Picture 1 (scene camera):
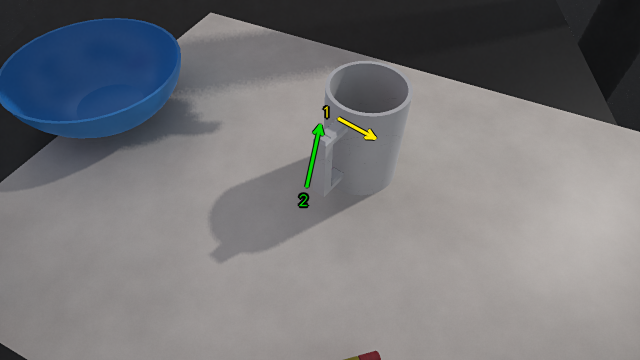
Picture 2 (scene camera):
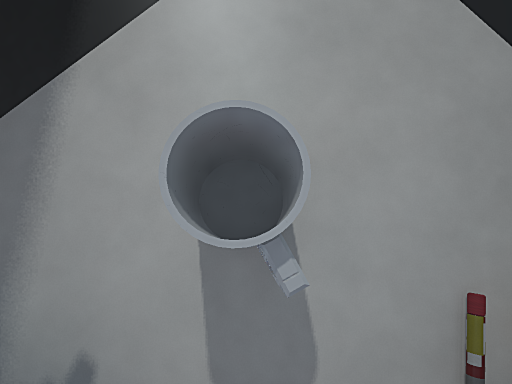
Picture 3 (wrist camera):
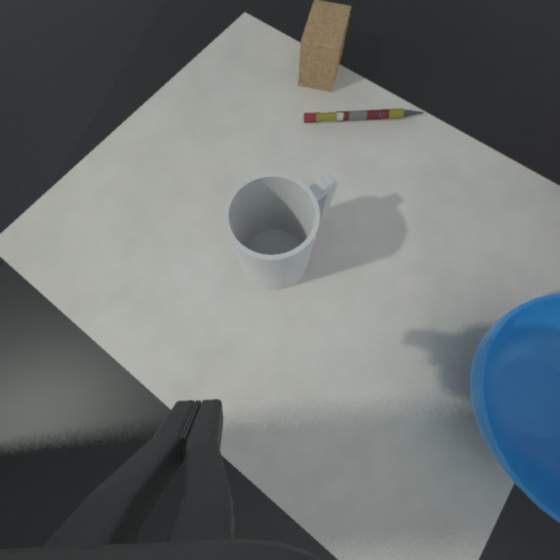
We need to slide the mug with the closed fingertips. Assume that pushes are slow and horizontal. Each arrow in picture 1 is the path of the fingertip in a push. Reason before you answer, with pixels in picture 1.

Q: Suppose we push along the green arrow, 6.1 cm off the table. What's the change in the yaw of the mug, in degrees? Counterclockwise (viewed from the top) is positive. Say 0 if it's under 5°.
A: Center of mass: [358, 139]
Path: [306, 186] to [320, 125]
Looking along the push, its line passes 3.3 cm left of the center of mass.
Pushing on the left turns it clockwise.
Answer: -41
